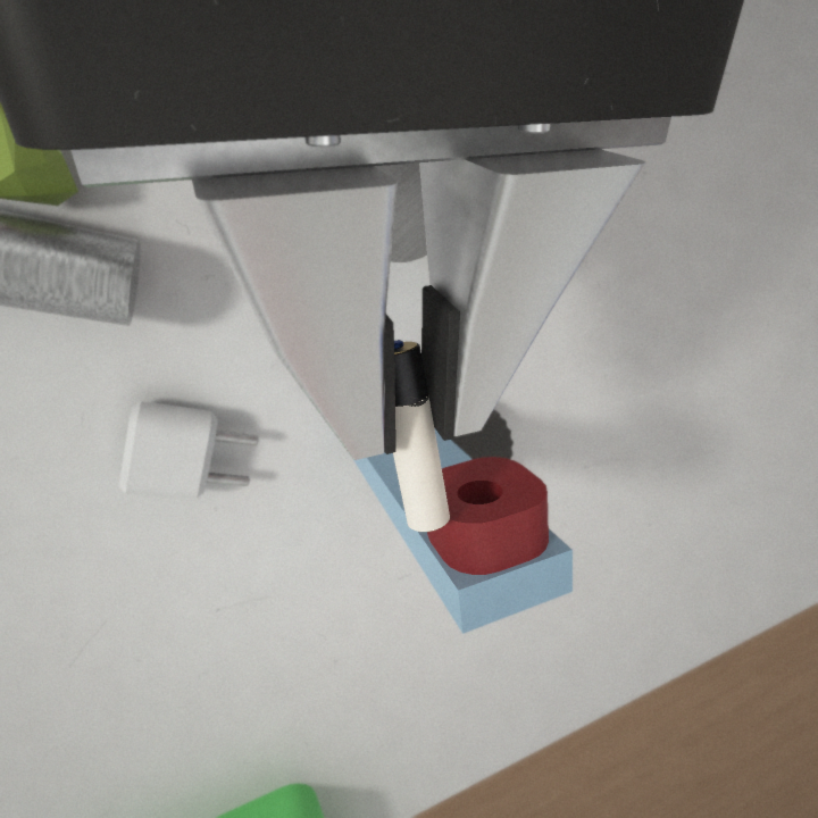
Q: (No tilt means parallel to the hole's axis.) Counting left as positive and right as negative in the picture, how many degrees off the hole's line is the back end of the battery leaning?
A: 3°
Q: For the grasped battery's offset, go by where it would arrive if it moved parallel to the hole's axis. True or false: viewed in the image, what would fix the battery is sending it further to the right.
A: True
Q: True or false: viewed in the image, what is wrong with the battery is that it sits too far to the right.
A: False
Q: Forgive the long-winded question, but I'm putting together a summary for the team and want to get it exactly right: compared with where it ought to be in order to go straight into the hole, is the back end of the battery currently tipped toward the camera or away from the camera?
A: Away
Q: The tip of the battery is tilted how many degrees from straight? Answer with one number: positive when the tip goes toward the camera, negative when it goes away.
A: +2°
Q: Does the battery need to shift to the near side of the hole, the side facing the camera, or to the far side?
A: far
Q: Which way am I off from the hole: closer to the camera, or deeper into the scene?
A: Closer to the camera.
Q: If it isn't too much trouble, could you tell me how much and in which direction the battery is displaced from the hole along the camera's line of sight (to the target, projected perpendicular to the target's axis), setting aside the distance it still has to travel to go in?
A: 12.0 mm toward the camera
